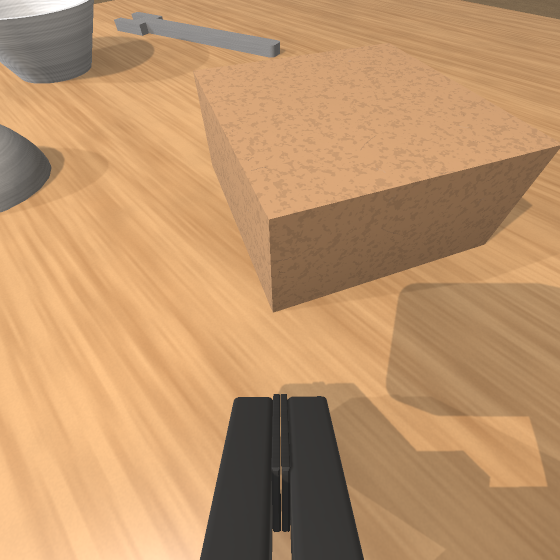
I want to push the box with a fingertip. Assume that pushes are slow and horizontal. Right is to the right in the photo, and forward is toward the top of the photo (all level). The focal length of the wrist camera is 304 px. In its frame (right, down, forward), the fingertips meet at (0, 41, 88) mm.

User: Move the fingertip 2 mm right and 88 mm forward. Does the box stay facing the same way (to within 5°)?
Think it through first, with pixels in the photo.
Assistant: The push goes from (280, 419) to (285, 213).
In the photo, it goes mostly up.
The center of mass is at (339, 157). Projected to the push's height, it's at (336, 177).
The push's line passes left of the center of mass.
Pushing up, left of the center of mass, turns it clockwise.
Answer: No
